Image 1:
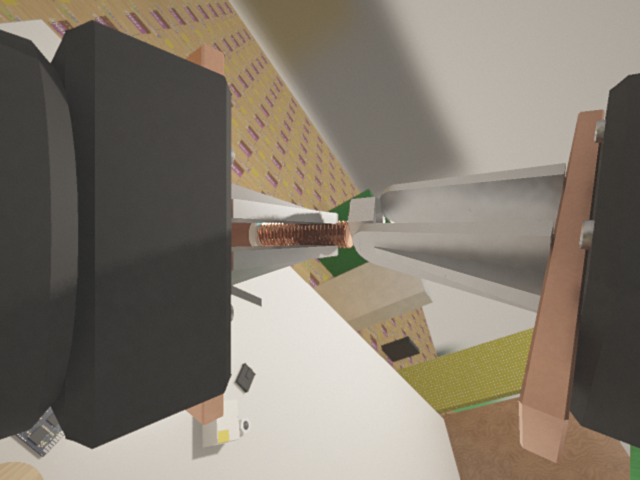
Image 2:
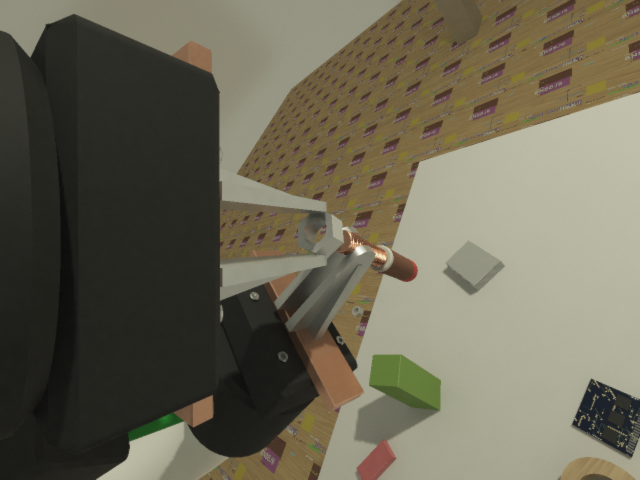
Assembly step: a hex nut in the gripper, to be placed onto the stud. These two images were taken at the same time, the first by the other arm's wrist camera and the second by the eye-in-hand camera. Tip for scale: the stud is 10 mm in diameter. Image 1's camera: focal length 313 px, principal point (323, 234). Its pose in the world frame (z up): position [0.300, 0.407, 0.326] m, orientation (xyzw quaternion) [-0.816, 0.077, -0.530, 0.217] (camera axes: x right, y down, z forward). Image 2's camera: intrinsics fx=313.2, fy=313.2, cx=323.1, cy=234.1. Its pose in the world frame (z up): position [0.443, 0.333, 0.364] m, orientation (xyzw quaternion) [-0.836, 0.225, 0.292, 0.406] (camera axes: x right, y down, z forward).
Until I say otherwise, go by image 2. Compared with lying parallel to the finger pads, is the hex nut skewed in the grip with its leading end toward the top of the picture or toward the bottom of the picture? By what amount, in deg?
Down, 18°
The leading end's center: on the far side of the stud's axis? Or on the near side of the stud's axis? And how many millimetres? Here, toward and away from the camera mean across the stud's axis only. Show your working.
Image 2: leading end at (326, 237), stud at (340, 240)
Image 1: leading end at (355, 223), stud at (350, 234)
Let g be the gap along the axis, d the offset away from image 2's camera, and s the offset downward in image 2
s ≈ 1.3 mm
In image 2 it looks 6.0 mm out along the axis: 0.55 g + 0.84 d - 0.01 s = 6.0
In image 1 it looks 2.0 mm out along the axis: 0.94 g - 0.15 d - 0.32 s = 2.0
Solving: g = 3.4 mm, d = 5.0 mm
Answer: Far side, 5.0 mm
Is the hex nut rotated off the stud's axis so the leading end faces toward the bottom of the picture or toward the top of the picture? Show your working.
Leading end at (326, 237)
10 mm back along its center line: (312, 229)
If it were straight, that would be at (312, 231)
The difference has a component of 1.6 px toward the top of the picture
At about 2.6 px/mm, that's 1.6 / 2.6 = 0.6 mm
Its tail end leans asin(0.6 / 10) = 3° that way, so its leading end points toward the bottom of the picture
Answer: Down
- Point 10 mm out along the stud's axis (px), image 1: (376, 234)
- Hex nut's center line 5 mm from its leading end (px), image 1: (369, 222)
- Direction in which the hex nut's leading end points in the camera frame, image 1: [-0.92, 0.05, 0.39]
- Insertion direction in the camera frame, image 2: [0.54, 0.24, 0.80]
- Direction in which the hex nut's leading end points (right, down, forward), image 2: [0.54, 0.31, 0.79]
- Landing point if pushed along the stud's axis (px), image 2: (330, 239)
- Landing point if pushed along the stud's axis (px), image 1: (347, 223)
